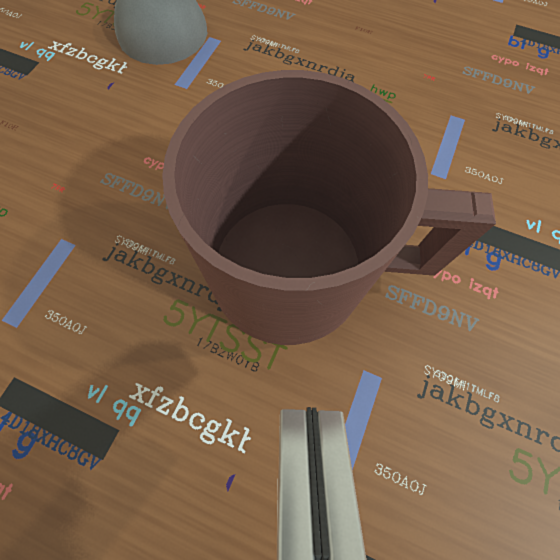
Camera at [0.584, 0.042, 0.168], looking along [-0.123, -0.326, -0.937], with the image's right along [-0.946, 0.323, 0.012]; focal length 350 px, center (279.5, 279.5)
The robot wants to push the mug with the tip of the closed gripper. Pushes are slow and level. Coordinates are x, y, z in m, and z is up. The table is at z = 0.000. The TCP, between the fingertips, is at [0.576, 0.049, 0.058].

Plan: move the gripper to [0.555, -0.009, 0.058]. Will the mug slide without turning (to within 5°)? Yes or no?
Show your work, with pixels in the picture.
The push goes from [309, 423] to [306, 234].
In the picture, it goes mostly up.
The center of mass is at [303, 239]. Projected to the push's height, it's at [308, 208].
The push's line passes through the center of mass.
Pushing up, through the center of mass, slides it with almost no turn.
Answer: Yes

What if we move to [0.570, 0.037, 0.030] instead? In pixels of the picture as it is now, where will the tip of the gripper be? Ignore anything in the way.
[307, 384]

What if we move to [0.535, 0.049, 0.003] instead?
[382, 387]
